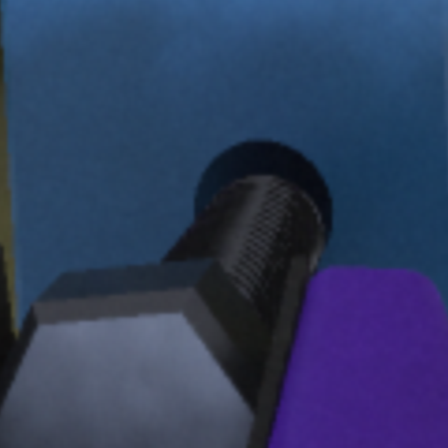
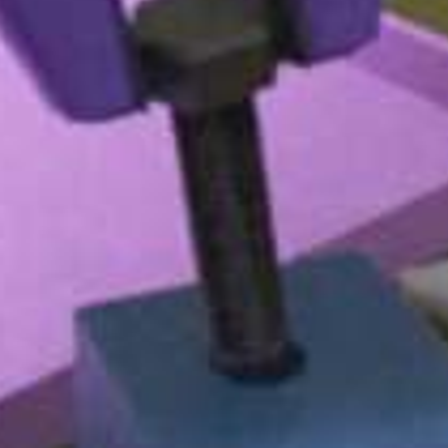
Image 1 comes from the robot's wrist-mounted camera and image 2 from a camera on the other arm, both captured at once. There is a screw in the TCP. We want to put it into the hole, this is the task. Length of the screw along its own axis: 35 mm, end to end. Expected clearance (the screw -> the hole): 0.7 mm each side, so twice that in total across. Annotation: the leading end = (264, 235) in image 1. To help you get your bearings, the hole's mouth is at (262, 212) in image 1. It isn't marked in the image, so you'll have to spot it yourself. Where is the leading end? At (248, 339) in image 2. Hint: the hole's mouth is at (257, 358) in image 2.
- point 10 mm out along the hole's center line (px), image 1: (208, 254)
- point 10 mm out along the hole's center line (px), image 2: (259, 268)
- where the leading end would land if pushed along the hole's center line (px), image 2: (247, 353)
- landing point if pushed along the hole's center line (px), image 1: (272, 229)
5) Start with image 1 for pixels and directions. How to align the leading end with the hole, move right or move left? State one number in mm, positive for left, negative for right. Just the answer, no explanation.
0.6
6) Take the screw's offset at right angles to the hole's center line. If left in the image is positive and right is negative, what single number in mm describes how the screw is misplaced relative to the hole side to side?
-0.6 mm
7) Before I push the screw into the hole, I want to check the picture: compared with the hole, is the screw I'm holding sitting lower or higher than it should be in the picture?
lower
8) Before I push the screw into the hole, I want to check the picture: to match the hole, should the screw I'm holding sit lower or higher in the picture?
higher
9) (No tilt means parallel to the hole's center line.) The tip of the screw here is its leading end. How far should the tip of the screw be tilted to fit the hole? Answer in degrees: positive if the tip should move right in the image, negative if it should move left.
+8.3°
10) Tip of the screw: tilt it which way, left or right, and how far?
8.3° to the right
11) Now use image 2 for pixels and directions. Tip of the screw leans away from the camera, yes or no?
Yes
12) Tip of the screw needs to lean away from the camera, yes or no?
No
